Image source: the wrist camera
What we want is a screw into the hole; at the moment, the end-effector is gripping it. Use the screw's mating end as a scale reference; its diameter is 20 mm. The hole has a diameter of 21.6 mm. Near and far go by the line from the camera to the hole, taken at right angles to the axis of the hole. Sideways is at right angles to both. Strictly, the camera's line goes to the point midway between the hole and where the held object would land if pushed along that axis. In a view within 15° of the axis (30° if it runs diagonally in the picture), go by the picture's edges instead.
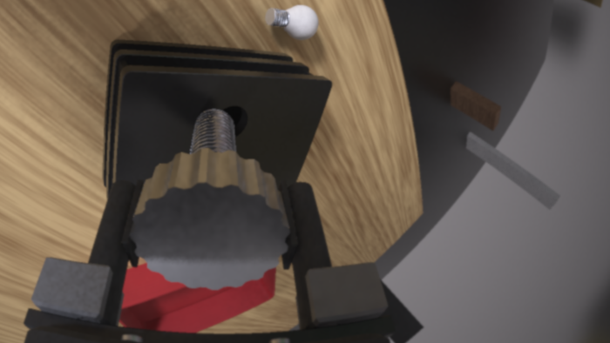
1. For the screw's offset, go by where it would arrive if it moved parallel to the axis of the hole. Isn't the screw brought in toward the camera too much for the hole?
Yes
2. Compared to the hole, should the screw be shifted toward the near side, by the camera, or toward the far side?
Toward the far side, 11.2 mm.
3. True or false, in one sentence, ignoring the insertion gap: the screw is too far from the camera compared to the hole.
False, it is not too far from the camera.
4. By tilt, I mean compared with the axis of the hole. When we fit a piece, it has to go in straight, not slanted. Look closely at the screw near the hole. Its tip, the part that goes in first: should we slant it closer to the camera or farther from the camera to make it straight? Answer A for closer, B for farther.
A
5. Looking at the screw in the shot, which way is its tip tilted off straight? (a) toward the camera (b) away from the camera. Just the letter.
b
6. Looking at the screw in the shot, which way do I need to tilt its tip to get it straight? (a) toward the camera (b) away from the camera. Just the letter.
a
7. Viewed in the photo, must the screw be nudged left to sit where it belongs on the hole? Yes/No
No
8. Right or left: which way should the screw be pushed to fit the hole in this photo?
It should be pushed to the right.
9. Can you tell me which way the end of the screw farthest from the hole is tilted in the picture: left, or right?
Left
